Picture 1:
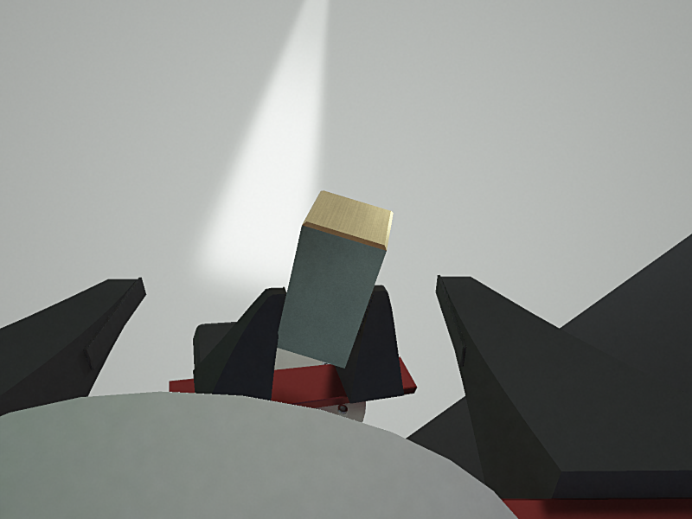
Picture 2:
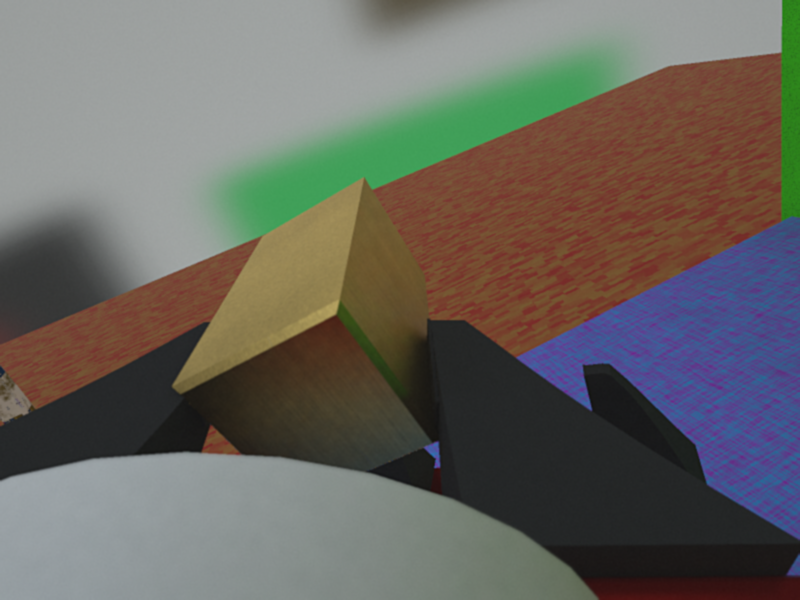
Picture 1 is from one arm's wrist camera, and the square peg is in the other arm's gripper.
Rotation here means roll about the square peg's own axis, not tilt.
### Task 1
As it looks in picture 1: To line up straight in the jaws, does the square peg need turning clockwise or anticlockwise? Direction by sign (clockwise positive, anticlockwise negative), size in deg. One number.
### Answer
-30
